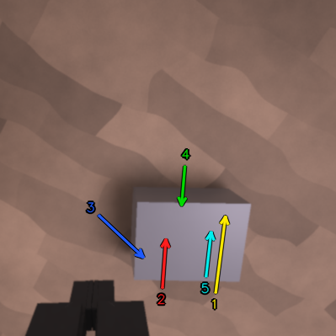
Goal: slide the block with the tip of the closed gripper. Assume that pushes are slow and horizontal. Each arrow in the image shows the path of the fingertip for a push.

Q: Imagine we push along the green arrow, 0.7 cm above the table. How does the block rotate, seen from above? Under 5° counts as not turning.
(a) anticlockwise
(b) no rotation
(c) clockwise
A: b
